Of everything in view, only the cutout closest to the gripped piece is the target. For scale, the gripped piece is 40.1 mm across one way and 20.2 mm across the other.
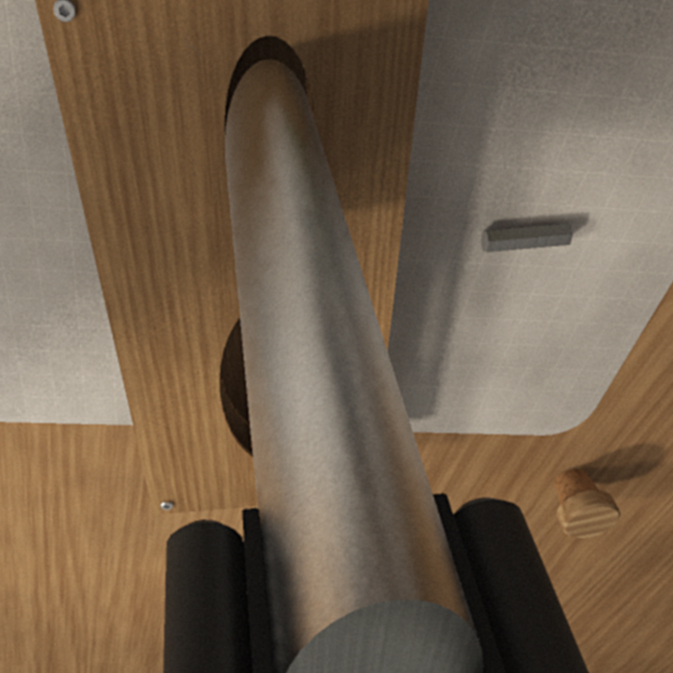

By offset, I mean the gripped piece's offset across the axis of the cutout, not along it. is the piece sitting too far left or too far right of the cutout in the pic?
too far left
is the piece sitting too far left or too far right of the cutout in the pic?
too far left
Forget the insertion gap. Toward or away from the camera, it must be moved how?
Toward the camera
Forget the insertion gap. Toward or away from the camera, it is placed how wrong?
Too far away from the camera
